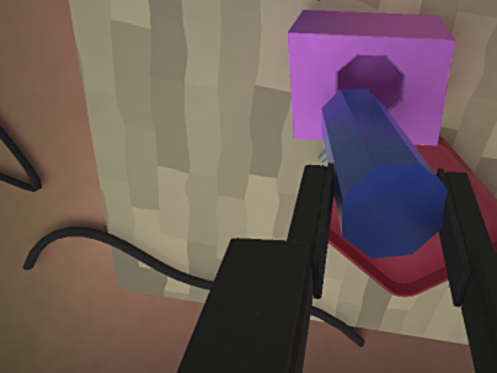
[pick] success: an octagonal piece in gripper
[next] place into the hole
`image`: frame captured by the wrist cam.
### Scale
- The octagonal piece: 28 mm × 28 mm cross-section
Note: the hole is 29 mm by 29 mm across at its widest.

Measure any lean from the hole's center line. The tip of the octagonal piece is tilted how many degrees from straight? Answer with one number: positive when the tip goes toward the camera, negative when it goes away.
-10°
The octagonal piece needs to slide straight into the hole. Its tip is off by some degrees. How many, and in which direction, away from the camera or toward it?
10 degrees, away from the camera.
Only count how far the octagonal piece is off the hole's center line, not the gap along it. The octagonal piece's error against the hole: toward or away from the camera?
Away
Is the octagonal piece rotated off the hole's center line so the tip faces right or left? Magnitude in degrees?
11 degrees left
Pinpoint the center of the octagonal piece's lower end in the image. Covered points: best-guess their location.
(353, 119)
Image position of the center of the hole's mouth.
(369, 86)
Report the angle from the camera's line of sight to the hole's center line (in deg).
26
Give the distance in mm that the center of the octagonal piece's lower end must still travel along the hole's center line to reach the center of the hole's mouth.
8 mm
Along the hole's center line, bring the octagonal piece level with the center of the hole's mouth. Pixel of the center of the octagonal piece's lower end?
(353, 110)
